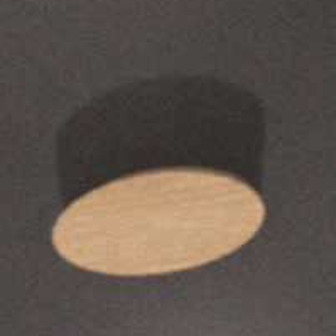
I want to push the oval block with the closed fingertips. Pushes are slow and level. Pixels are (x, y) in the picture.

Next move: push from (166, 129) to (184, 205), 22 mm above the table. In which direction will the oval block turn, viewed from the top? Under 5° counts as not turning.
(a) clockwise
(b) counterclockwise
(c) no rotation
a
